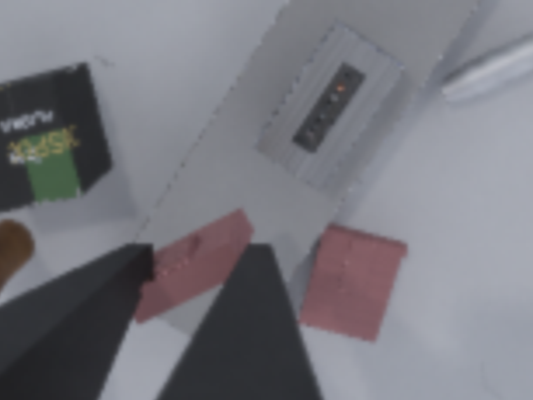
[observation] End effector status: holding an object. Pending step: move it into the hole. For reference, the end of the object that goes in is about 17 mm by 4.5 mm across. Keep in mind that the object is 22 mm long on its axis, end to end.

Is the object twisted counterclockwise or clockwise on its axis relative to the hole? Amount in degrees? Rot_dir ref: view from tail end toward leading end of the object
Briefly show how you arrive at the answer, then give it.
Across its leading end, its midline runs from (197, 229) to (210, 251)
Matched to the hole, that would run from (192, 233) to (215, 247)
So it's rolled about 29° clockwise
=> Clockwise, 29°

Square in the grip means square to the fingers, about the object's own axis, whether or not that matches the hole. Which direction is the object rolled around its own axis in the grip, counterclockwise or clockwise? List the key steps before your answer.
Across its leading end, its midline runs from (197, 229) to (210, 251)
Square in the fingers, that would run from (203, 227) to (204, 253)
So it's rolled about 28° counterclockwise
=> Counterclockwise

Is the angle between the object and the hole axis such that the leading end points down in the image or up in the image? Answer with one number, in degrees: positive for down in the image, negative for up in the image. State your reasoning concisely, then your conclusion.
Leading end at (204, 240)
20 mm back along its center line: (184, 280)
If it were straight, that would be at (184, 280)
The difference has a component of 0.0 px up in the image
At about 6.41 px/mm, that's 0.0 / 6.41 = 0.0 mm
Its tail end leans asin(0.0 / 20) = 0° that way
=> 0

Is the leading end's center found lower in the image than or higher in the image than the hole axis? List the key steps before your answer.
Leading end at (204, 240), hole at (328, 108)
Gap along the axis ≈ 18.1 mm
Pushed straight in, it lands at (218, 212)
Its miss has a component of 103.5 px down in the image
Scale that way ≈ 5.36 px/mm
Offset = 103.5 / 5.36 = 19.3 mm
=> Lower

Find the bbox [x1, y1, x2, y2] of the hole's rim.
[290, 61, 366, 155]

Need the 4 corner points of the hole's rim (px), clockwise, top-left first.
(343, 61), (366, 76), (313, 155), (290, 140)

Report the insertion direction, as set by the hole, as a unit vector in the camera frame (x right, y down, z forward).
[0.00, -0.23, 0.97]

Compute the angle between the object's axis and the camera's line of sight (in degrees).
19°

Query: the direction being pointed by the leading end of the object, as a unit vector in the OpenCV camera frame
[0.00, -0.23, 0.97]
